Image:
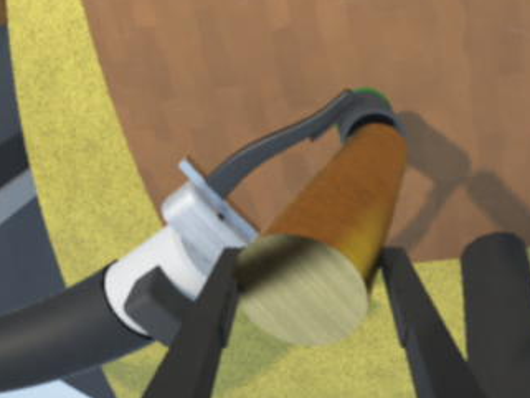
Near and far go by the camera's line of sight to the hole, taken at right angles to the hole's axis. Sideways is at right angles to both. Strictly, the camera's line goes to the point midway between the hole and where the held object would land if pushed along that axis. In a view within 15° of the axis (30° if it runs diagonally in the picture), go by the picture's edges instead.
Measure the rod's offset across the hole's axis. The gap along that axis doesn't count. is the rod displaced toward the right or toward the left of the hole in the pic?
toward the left

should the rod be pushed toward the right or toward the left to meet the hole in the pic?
toward the right

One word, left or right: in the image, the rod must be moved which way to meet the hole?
right

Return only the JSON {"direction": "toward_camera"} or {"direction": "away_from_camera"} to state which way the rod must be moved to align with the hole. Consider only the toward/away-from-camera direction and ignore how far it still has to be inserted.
{"direction": "away_from_camera"}

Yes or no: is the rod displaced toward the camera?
Yes

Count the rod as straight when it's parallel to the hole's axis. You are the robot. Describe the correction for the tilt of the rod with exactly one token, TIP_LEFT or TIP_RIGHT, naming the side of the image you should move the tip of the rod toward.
TIP_LEFT

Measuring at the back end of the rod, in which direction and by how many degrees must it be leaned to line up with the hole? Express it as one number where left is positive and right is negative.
-12.8°

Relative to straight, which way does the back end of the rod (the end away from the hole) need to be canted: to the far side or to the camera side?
Far side
